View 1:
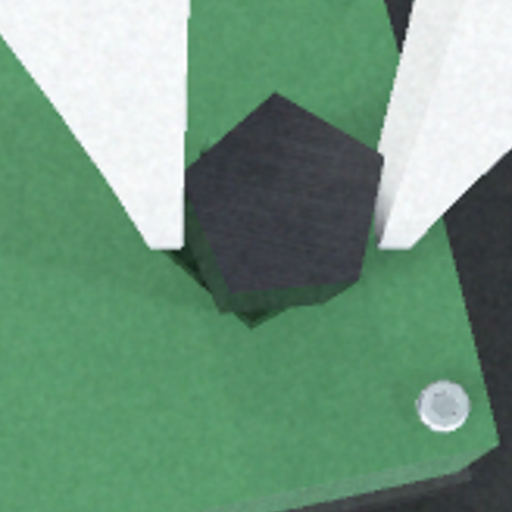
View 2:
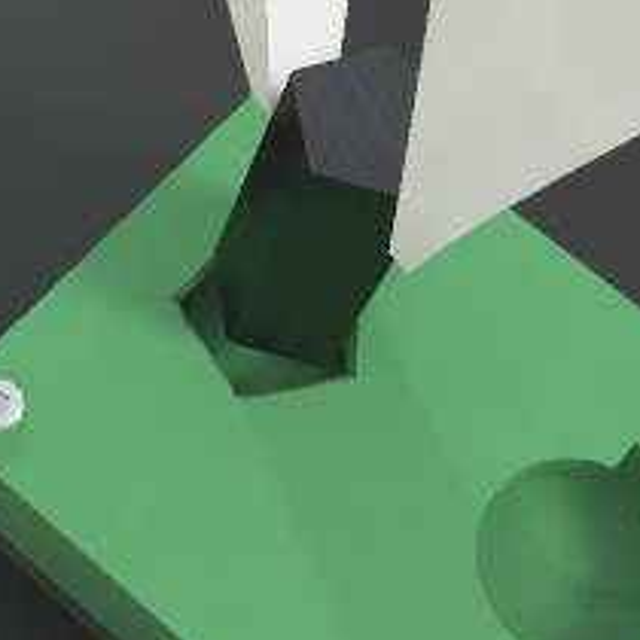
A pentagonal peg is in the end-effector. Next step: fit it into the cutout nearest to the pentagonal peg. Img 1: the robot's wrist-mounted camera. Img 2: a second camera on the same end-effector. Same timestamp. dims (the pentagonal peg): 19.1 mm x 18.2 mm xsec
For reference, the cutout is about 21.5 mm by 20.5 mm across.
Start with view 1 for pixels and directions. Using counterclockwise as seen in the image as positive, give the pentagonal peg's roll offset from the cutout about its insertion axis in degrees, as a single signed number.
-24.6
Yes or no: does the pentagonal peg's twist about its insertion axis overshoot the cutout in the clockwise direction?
Yes
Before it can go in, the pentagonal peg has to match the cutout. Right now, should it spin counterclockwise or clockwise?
counterclockwise
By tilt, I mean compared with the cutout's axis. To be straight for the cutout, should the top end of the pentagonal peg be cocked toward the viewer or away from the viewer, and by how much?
Away from the viewer, 9.2°
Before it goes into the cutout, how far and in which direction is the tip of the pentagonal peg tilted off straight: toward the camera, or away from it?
9.2° away from the camera
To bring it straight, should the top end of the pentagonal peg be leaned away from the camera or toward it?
Lean it 9.2 degrees away from the camera.
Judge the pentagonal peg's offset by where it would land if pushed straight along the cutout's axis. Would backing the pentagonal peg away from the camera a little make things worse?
No
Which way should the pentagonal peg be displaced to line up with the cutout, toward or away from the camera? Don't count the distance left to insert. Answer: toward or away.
away
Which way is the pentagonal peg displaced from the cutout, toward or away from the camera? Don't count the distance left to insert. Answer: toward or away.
toward
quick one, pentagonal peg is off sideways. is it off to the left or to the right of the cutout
to the right
